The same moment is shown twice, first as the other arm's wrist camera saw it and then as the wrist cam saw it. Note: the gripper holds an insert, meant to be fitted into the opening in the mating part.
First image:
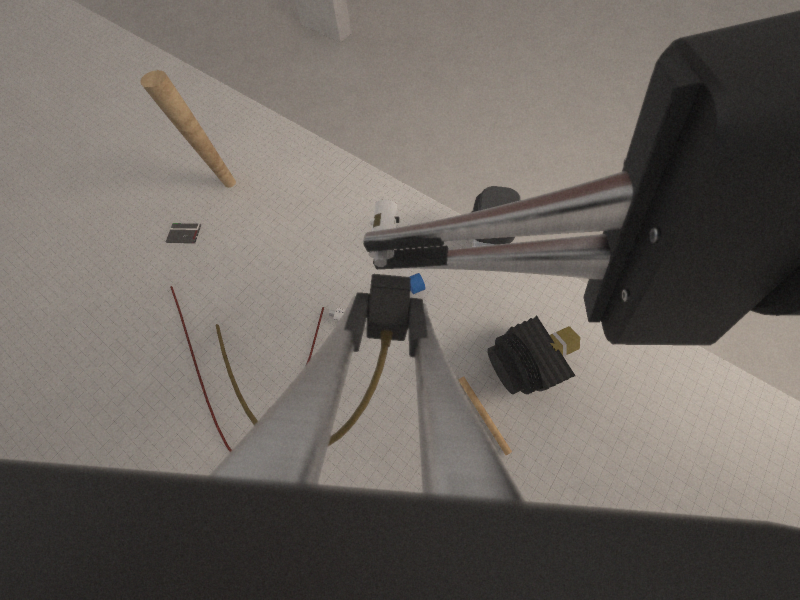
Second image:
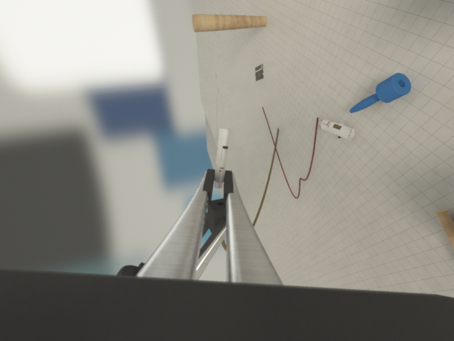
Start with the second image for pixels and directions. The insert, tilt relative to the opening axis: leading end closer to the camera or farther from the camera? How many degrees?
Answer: 3° closer
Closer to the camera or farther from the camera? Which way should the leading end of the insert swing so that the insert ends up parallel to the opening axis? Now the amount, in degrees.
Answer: 3° farther
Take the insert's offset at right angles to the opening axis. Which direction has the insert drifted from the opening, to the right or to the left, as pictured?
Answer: It has drifted to the left.
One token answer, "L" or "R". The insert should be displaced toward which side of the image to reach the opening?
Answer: R
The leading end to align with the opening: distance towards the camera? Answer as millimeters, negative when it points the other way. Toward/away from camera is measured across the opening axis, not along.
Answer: 5.3
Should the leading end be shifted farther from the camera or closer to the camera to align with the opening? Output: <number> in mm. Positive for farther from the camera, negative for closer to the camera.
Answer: -5.3
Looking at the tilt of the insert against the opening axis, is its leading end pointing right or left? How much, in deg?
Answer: 8° left
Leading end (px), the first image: (380, 263)
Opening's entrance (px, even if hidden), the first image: (390, 284)
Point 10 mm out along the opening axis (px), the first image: (391, 267)
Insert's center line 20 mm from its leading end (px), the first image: (383, 235)
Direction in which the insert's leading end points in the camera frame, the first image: [-0.04, 0.80, -0.60]
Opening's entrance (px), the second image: (220, 203)
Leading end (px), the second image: (218, 187)
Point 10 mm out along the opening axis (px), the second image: (220, 192)
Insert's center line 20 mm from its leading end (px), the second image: (220, 162)
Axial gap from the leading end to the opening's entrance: 11.7 mm
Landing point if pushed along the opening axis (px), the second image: (218, 200)
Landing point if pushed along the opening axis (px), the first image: (378, 283)
